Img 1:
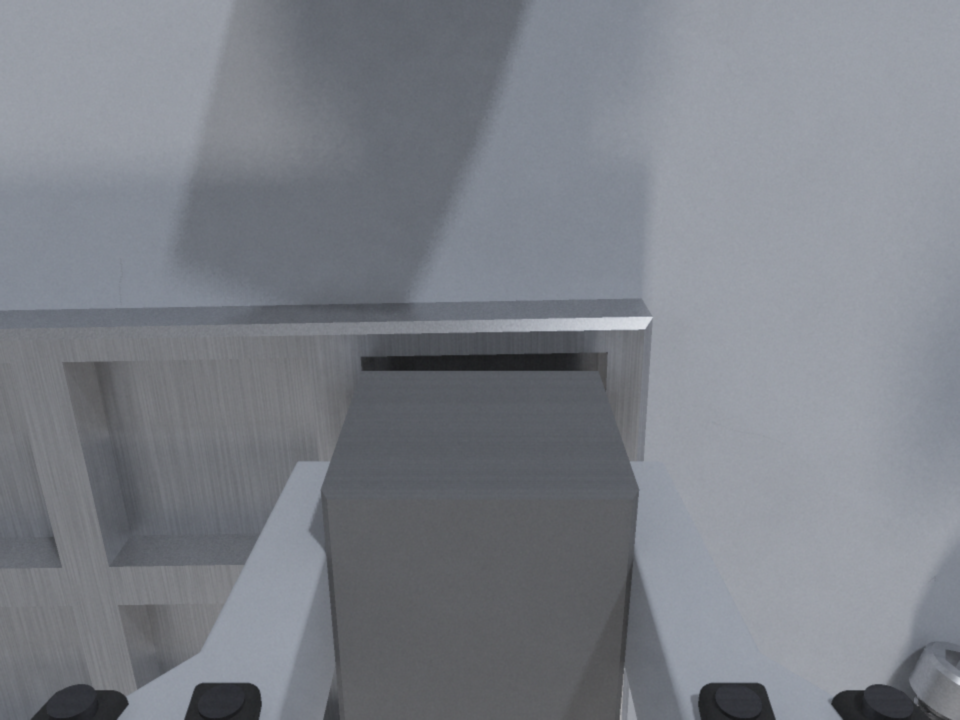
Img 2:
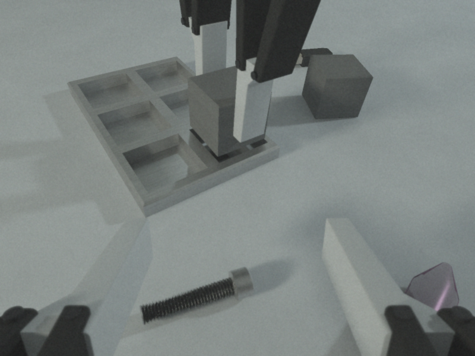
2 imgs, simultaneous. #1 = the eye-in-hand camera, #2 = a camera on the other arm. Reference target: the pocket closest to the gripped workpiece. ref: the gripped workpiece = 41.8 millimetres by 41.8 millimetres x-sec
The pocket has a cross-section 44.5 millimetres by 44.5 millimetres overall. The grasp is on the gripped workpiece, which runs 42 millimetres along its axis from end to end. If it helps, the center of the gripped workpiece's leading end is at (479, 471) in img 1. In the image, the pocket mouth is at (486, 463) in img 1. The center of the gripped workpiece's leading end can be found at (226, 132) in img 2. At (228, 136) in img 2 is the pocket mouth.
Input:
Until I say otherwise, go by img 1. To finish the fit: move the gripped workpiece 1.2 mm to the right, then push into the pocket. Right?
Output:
Yes. It's already straight, so go ahead.
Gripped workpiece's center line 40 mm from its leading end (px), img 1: (479, 613)
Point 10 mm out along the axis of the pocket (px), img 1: (486, 490)
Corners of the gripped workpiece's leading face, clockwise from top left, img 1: (367, 373), (592, 373), (581, 560), (378, 560)
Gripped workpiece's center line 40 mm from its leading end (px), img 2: (229, 86)
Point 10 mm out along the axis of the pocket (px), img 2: (228, 125)
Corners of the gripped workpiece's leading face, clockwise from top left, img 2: (191, 126), (234, 112), (262, 139), (218, 156)
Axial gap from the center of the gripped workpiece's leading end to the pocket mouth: 2.5 mm
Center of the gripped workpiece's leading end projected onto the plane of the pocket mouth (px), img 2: (226, 135)
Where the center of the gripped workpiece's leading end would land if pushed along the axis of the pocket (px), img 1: (479, 465)
